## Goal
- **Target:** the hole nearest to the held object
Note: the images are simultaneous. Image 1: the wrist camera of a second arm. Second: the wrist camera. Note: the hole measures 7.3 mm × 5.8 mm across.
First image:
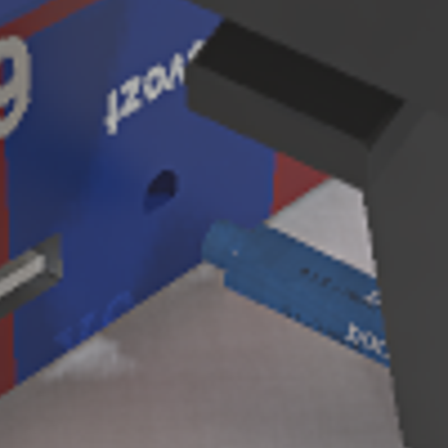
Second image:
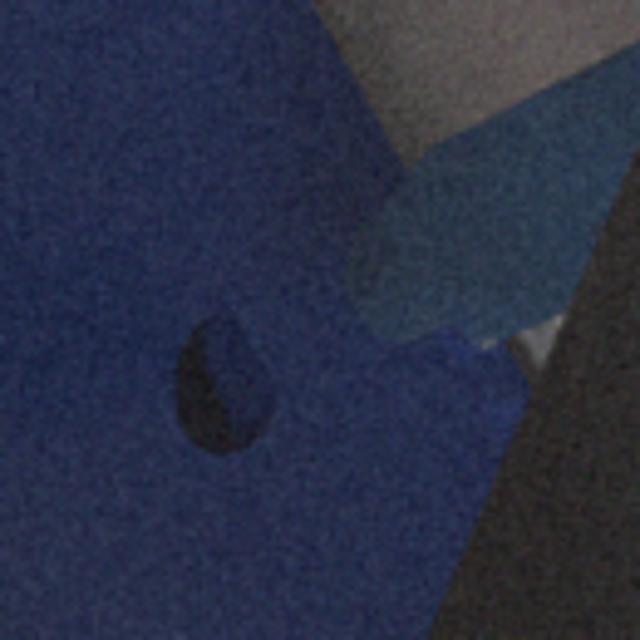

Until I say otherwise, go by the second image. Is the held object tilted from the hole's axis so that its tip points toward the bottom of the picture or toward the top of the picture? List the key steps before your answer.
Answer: Tip at (392,278)
10 mm back along its center line: (529,211)
If it were straight, that would be at (535,244)
The difference has a component of 33.9 px toward the top of the picture
At about 19.97 px/mm, that's 33.9 / 19.97 = 1.7 mm
Its rear end leans asin(1.7 / 10) = 10° that way, so its tip points toward the bottom of the picture
So: down
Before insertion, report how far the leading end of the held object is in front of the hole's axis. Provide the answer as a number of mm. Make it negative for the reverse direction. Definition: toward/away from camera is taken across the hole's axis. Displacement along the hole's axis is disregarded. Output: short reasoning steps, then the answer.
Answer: The second image: tip at (392,278), hole at (230,380)
The first image: tip at (213,239), hole at (160,193)
Let g be the gap along the axis, d the offset away from the second image's camera, and s the offset downward in the second image
s ≈ -3.2 mm
In the second image it looks 8.3 mm out along the axis: 0.66 g + 0.75 d + 0.01 s = 8.3
In the first image it looks 2.4 mm across the axis (down is positive): 0.99 d + 0.15 s = 2.4
Solving: g = 9.3 mm, d = 2.9 mm
So: -2.9
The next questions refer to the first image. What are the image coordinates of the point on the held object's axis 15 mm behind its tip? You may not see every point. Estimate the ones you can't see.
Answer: (302,283)
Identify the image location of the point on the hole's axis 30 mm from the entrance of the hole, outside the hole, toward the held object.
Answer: (324,277)
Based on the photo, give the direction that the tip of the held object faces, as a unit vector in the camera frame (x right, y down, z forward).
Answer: [-0.85, -0.47, 0.25]
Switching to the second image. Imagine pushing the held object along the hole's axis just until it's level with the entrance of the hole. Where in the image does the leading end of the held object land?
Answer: (269,308)
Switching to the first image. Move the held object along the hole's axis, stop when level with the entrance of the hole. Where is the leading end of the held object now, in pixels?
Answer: (165,214)
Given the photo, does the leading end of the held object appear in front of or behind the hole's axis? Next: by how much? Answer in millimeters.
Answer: 3.6 mm behind
